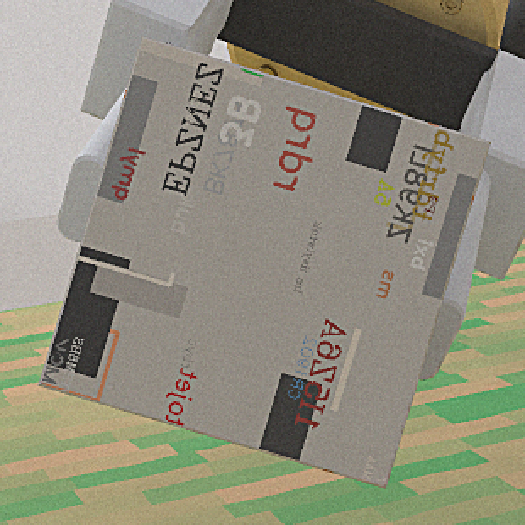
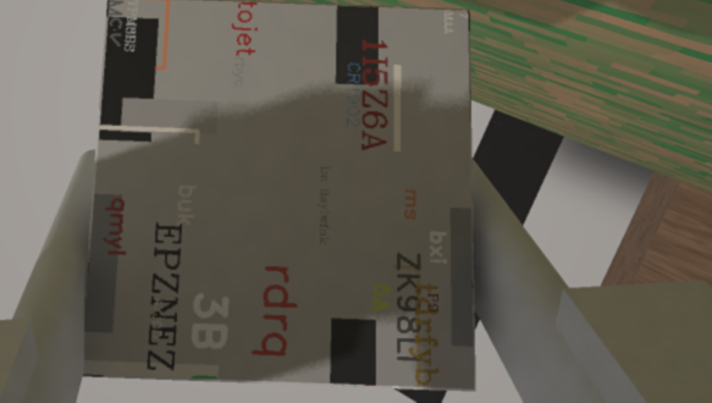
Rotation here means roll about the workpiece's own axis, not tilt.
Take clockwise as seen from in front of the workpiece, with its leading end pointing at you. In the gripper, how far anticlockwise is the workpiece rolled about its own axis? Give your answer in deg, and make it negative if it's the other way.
+5
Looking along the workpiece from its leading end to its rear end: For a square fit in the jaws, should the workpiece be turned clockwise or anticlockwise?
Clockwise
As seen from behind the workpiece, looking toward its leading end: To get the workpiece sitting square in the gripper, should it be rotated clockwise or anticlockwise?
Anticlockwise
